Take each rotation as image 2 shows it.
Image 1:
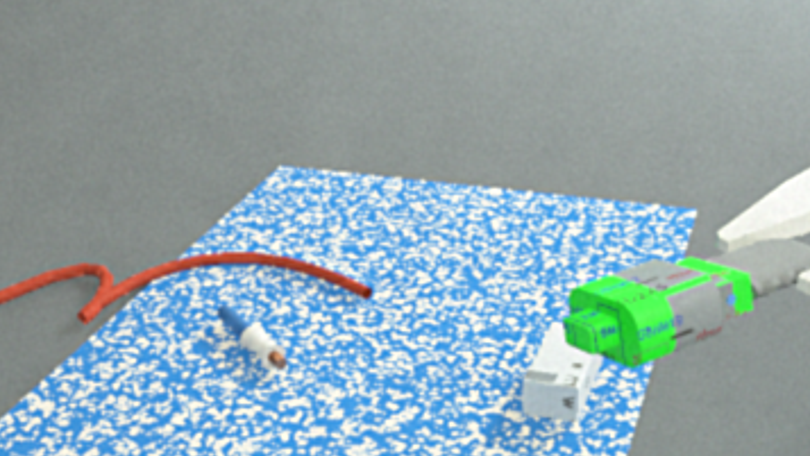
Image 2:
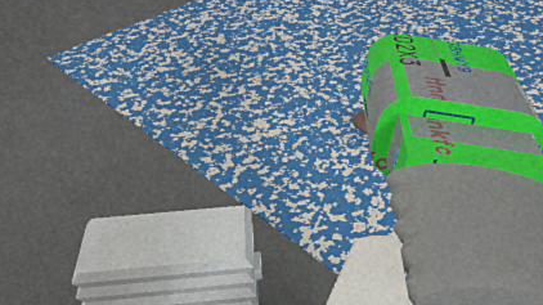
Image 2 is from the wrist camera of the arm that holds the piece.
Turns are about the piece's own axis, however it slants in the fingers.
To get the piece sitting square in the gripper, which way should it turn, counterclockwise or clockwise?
Counterclockwise
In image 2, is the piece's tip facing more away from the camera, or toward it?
Away
